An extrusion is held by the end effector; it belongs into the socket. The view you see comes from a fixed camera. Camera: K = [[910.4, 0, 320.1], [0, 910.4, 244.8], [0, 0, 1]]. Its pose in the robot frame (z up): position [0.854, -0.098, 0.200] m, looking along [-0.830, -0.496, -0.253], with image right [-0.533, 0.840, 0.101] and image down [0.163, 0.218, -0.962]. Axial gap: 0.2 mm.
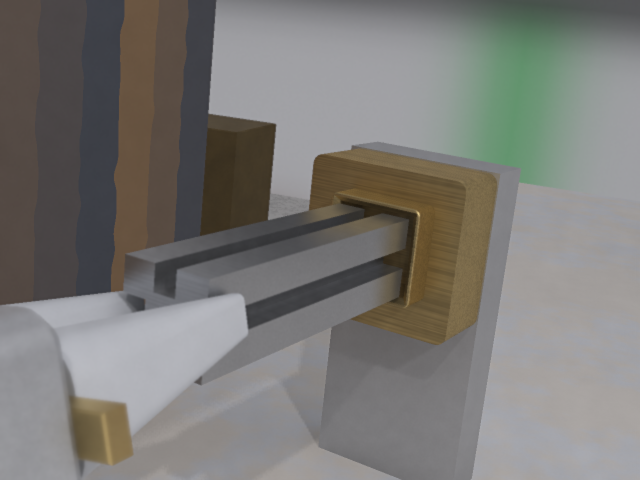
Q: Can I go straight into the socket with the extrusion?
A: Yes. It's lined up and straight, so push it straight in.
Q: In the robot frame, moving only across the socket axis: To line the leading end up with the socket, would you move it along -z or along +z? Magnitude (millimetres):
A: 0.1 mm -z
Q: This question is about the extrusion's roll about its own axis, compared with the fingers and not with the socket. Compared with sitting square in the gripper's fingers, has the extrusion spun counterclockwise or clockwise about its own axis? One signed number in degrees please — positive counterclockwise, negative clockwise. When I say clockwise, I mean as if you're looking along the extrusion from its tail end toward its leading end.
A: -13
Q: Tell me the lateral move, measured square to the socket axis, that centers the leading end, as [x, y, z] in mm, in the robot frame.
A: [0.0, 0.0, -0.1]
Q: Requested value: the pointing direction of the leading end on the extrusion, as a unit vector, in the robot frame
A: [-1.00, 0.00, 0.00]
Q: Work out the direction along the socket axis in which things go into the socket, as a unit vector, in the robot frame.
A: [-1.00, 0.00, 0.00]
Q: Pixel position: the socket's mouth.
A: (369, 249)
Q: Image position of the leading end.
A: (368, 249)
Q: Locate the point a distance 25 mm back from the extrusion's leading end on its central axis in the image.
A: (334, 261)
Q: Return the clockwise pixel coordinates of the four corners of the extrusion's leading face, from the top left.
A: (339, 203), (409, 219), (398, 296), (331, 278)
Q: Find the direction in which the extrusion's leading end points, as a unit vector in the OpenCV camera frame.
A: [0.53, -0.16, 0.83]
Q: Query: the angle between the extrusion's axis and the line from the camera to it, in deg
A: 31
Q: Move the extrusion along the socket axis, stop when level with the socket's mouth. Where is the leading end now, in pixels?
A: (369, 249)
